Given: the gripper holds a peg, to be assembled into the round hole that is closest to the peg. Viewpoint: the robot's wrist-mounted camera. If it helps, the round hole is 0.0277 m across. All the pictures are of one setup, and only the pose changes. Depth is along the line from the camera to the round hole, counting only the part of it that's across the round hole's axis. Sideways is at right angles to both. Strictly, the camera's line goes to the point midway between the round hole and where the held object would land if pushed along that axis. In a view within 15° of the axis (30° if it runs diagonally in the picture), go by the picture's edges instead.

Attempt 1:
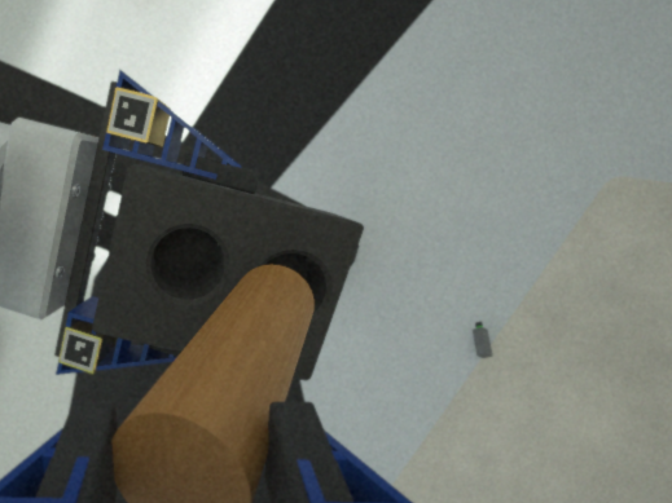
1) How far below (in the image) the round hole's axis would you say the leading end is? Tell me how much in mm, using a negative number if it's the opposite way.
0.4
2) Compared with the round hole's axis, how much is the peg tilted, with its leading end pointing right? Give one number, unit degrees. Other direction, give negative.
23

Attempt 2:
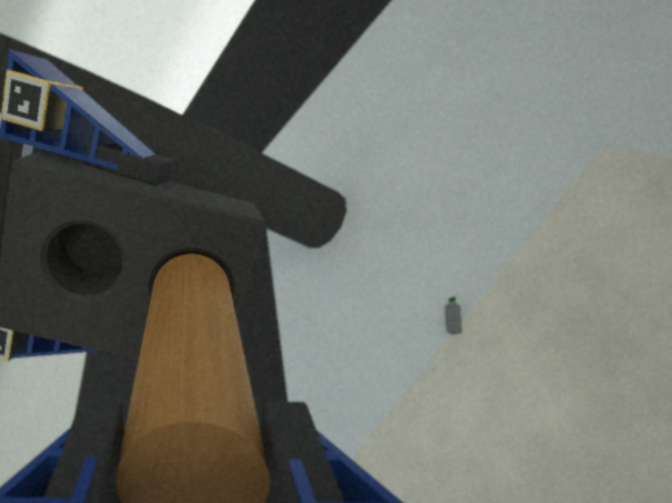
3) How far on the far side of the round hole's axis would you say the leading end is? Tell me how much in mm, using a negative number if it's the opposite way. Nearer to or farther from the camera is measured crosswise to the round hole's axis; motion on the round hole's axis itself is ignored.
0.2
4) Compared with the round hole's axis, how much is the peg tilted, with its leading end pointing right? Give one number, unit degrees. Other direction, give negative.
0

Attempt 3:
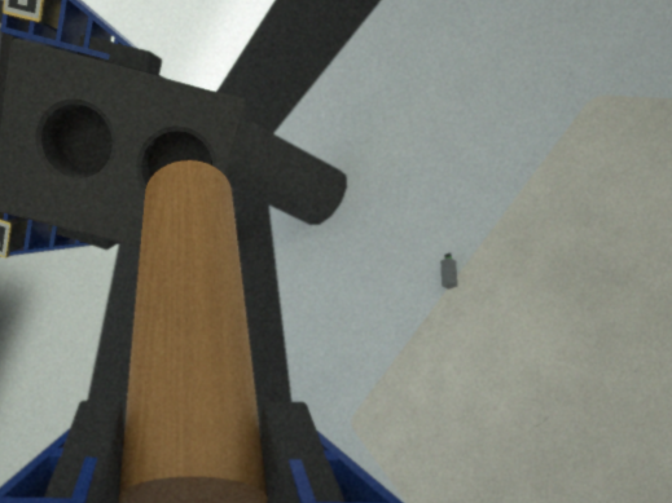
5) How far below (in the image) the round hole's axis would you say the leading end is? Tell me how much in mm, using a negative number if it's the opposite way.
5.4
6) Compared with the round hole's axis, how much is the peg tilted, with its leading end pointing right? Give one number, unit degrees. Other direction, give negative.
-2

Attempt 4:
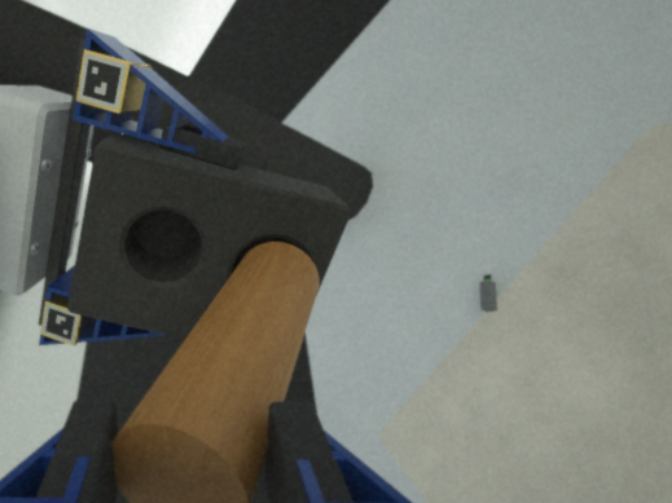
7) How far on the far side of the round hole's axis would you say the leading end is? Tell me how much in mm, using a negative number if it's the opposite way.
-1.6
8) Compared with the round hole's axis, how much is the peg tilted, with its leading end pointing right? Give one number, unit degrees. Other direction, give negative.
20

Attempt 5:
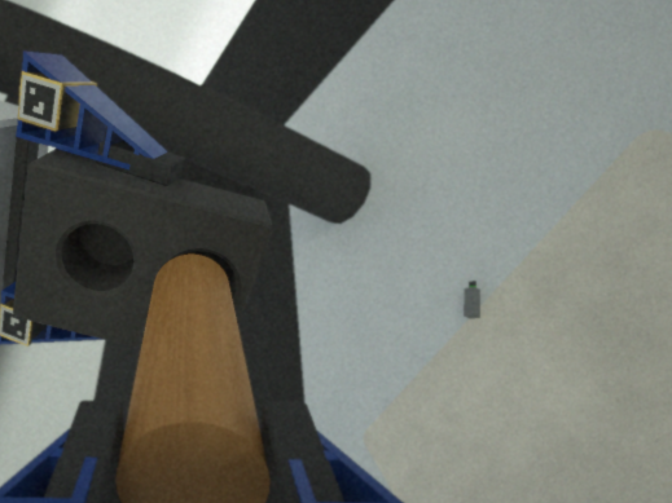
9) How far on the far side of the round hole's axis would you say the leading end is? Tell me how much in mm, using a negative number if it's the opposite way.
-2.0
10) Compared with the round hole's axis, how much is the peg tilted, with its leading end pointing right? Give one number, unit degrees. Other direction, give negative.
-3

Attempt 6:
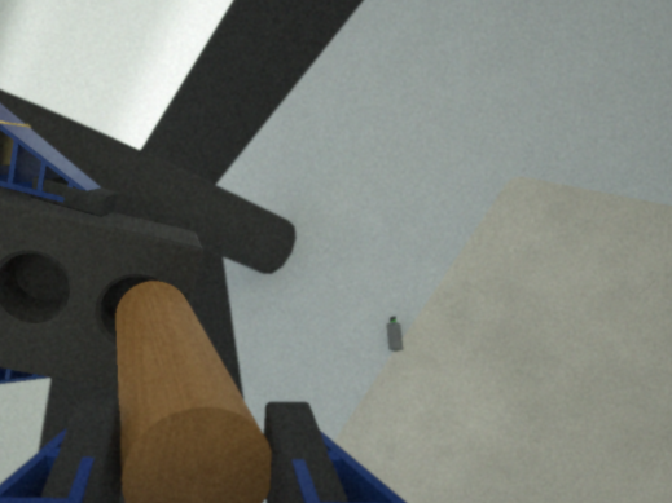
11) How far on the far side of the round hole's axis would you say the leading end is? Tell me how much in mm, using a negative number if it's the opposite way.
-1.6
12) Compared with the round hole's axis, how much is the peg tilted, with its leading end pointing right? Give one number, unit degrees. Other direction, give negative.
-5

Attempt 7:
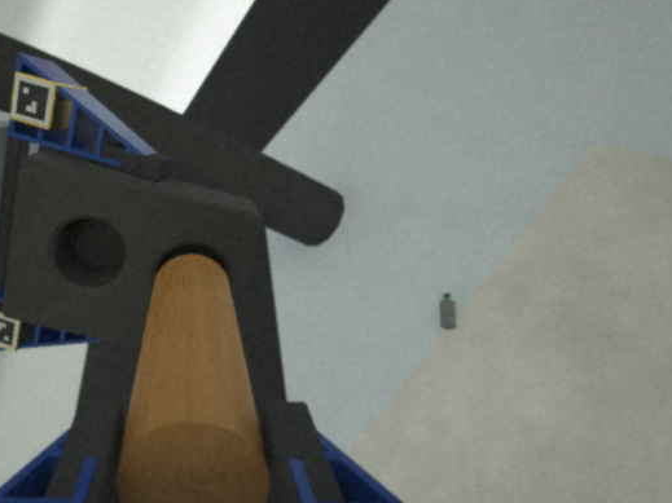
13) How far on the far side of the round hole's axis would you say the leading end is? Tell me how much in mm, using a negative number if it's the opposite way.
0.0
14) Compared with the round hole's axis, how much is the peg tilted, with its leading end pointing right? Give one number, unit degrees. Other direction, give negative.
0
